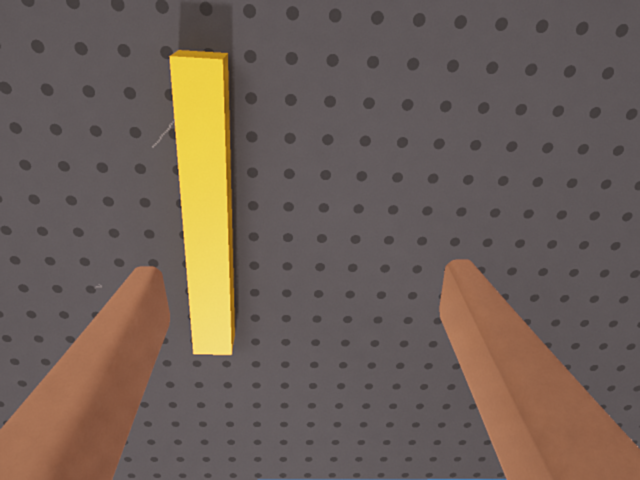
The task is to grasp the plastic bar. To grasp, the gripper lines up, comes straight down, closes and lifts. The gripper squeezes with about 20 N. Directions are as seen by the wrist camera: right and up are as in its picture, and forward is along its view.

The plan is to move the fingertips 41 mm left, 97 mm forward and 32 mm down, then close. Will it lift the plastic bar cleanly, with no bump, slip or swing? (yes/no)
yes

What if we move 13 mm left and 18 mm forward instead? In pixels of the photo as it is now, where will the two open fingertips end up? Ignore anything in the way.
(139, 287) and (379, 281)

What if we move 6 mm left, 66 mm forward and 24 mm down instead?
(206, 340) and (381, 336)
